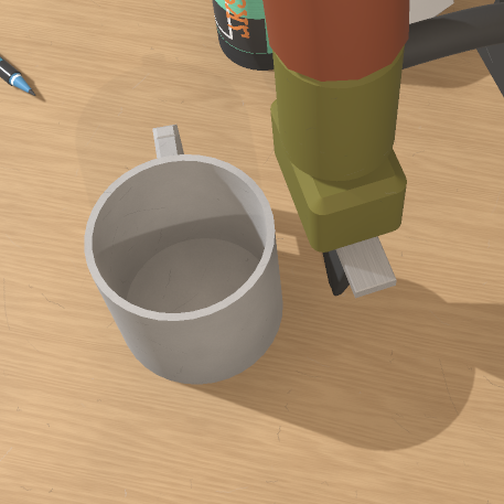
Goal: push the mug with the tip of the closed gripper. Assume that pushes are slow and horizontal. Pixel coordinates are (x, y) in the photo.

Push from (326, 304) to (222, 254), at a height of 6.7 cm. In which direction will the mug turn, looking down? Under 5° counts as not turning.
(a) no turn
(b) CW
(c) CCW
a

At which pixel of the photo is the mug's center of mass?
(191, 269)

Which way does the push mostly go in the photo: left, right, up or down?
left
